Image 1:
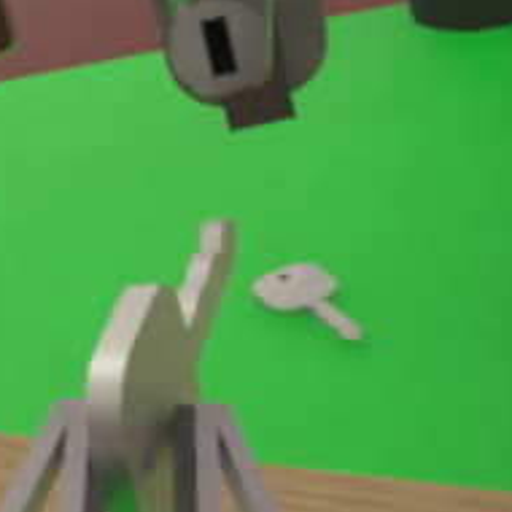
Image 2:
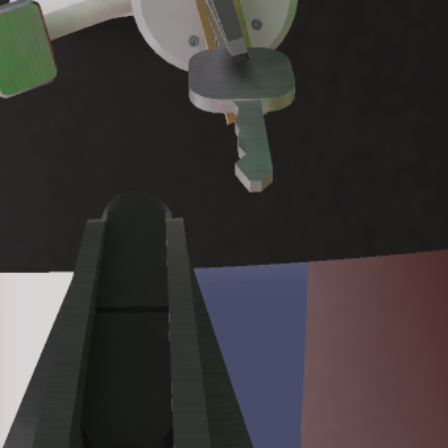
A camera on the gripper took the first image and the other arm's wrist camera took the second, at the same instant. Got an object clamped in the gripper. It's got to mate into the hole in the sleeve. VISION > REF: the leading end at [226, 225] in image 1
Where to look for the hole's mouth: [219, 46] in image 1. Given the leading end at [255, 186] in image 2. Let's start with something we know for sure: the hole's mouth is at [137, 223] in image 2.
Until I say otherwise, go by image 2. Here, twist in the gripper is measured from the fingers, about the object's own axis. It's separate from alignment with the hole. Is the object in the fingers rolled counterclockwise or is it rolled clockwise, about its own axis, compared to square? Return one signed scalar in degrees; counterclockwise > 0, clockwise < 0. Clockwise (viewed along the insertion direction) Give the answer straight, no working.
14
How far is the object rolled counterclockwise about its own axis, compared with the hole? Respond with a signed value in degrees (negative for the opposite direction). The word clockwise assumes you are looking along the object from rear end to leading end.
-2
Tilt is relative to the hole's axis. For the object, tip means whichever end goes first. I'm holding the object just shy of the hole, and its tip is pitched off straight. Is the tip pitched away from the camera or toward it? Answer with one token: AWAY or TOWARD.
AWAY
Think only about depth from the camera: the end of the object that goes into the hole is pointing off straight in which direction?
Away from the camera
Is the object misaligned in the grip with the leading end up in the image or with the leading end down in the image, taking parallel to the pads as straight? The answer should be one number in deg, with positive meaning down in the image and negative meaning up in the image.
13
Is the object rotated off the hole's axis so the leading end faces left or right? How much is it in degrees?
left, 4°
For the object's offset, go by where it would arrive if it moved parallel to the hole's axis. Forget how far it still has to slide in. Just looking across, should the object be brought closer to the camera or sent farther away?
farther away
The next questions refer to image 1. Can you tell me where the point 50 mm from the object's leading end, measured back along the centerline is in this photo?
[132, 463]
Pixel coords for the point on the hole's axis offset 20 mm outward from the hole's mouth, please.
[223, 99]
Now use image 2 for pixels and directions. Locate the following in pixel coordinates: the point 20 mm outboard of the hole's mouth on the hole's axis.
[139, 178]
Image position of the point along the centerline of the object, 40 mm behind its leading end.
[241, 82]
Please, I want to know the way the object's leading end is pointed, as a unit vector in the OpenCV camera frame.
[0.00, 0.55, -0.84]
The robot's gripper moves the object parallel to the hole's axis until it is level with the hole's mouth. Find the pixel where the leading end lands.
[260, 200]
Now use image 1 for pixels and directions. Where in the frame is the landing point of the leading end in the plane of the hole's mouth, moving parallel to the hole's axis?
[224, 206]
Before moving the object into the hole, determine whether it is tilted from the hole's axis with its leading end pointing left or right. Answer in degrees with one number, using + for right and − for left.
13
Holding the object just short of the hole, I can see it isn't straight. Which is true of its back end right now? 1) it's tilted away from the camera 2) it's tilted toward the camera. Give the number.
1
